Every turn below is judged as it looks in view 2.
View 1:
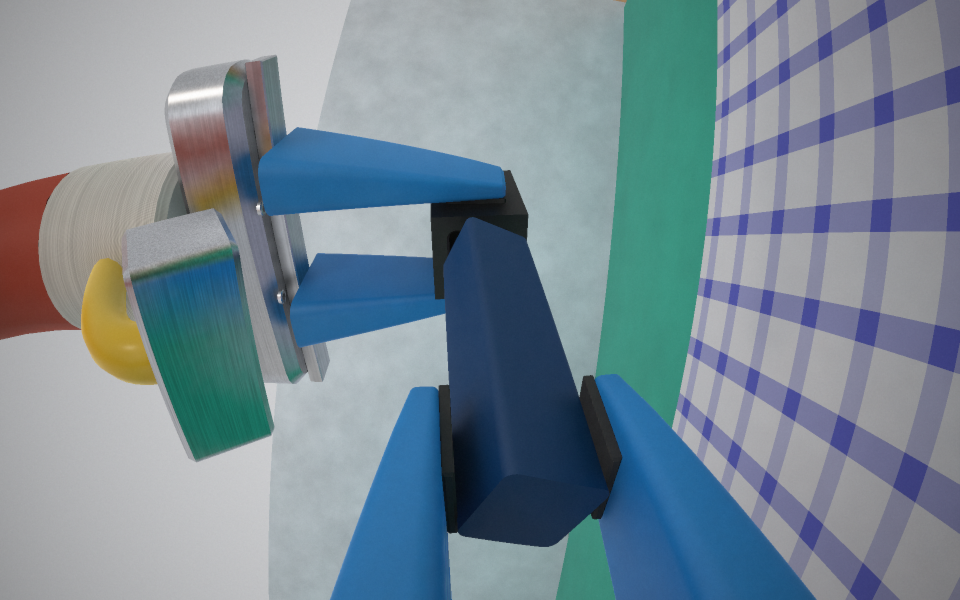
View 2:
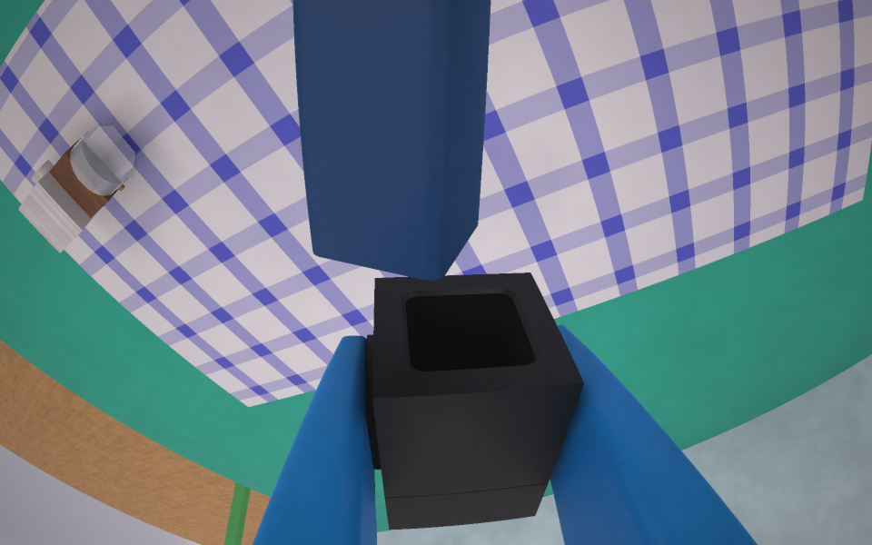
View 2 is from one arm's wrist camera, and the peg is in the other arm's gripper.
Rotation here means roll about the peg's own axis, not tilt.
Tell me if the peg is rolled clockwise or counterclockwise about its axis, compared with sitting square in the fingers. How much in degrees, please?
Clockwise, 26°
